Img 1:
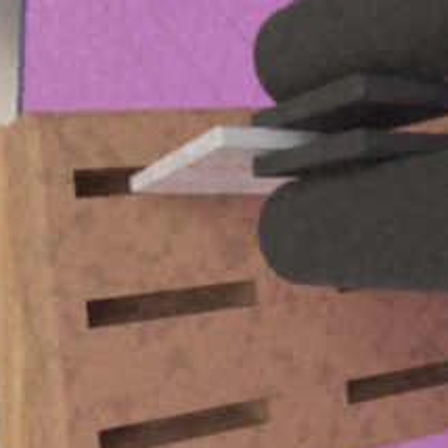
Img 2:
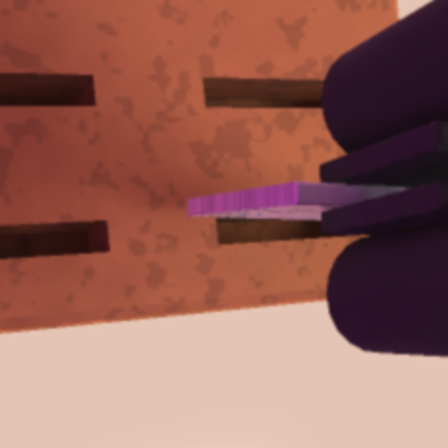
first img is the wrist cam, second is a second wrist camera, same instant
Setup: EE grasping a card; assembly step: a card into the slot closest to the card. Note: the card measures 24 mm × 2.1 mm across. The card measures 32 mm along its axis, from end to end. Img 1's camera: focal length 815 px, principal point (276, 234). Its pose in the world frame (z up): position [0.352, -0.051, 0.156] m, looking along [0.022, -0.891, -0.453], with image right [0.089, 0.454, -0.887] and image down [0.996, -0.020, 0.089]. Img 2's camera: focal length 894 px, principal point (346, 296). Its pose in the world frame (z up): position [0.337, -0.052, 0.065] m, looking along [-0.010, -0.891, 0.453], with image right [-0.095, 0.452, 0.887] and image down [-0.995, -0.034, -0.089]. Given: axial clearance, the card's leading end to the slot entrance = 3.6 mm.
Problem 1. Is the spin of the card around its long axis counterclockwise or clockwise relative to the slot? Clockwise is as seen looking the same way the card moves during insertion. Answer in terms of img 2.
clockwise
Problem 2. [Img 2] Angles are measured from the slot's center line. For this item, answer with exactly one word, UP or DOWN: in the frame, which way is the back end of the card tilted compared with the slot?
DOWN
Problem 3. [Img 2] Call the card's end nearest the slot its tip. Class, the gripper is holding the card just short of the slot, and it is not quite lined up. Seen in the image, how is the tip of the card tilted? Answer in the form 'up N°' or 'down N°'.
up 4.3°
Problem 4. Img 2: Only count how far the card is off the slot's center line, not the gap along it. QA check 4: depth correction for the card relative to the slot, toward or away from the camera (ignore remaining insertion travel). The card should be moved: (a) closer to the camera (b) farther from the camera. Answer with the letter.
b
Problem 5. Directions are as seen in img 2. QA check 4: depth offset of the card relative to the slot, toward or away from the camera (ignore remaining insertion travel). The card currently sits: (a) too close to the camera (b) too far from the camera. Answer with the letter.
a
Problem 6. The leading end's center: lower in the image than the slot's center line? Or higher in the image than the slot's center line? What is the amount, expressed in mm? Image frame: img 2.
higher, 2.8 mm
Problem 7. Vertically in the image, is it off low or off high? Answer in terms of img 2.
High
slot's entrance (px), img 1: (164, 178)
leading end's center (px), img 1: (213, 186)
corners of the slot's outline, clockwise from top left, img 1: (72, 169), (245, 160), (248, 186), (75, 198)
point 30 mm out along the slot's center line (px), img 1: (255, 154)
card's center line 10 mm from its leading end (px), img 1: (241, 174)
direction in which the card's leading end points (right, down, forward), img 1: [-0.44, 0.10, 0.89]
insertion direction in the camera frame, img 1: [-0.45, 0.03, 0.89]
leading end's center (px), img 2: (276, 210)
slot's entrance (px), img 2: (307, 224)
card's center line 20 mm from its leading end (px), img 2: (349, 203)
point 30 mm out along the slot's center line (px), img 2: (424, 196)
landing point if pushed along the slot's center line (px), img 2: (266, 213)
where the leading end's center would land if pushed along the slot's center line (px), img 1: (203, 188)
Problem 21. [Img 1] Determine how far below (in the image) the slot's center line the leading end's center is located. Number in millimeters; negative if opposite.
+2.6
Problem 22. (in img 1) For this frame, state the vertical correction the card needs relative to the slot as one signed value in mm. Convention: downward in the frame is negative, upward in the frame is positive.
+2.6 mm
